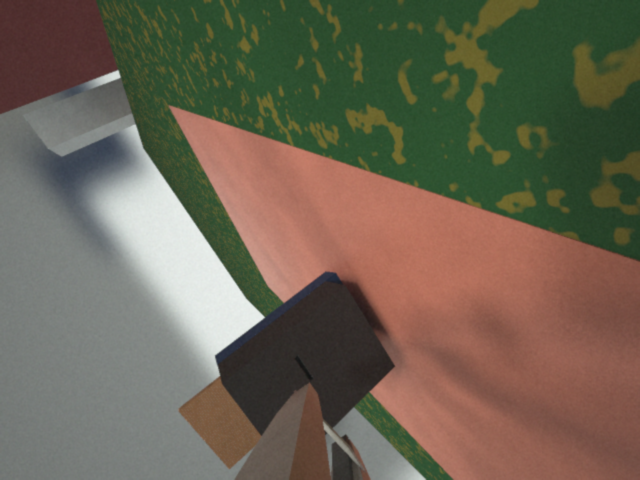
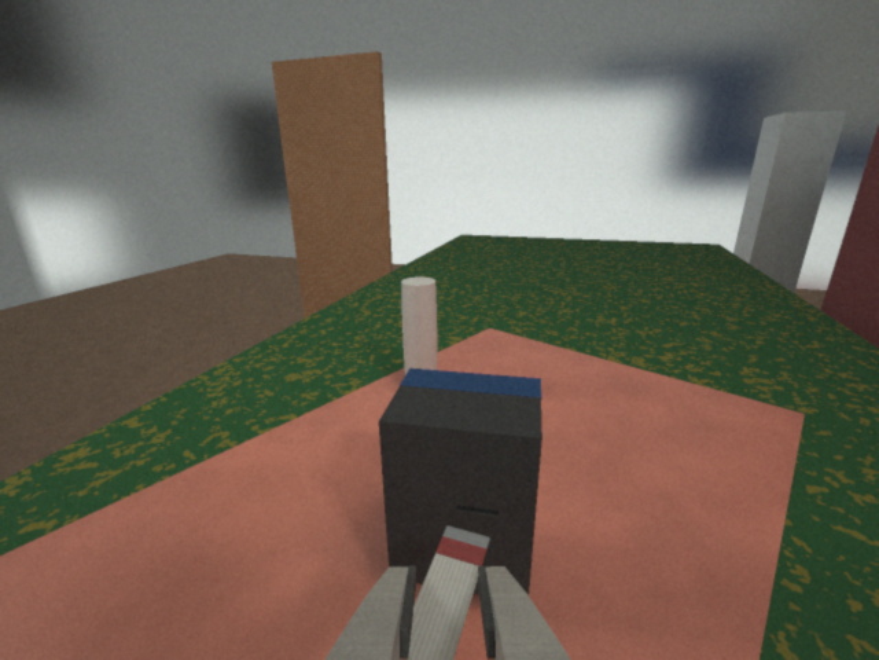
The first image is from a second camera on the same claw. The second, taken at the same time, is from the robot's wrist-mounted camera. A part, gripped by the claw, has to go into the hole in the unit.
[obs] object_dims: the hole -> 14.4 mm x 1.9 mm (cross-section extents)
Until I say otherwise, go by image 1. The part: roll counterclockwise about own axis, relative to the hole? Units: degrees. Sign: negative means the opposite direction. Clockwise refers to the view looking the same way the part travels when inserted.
0
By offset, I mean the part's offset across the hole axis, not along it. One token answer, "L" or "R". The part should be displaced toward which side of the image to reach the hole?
R
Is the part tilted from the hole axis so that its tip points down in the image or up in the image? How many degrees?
5 deg up
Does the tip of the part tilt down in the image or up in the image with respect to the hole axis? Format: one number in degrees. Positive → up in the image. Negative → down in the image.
5
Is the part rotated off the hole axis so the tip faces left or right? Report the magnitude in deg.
9 deg left
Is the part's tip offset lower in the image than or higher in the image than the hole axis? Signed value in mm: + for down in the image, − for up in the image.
6.1
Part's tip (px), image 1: (302, 401)
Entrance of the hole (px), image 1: (304, 368)
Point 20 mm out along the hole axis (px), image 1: (319, 384)
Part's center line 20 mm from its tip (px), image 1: (327, 428)
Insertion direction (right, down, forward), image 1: [-0.38, 0.04, 0.93]
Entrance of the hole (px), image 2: (477, 510)
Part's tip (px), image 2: (468, 532)
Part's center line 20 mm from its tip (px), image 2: (446, 592)
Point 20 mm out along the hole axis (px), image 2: (469, 557)
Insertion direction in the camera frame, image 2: [0.20, -0.35, 0.92]
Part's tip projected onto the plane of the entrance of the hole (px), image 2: (476, 487)
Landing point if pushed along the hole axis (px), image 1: (288, 383)
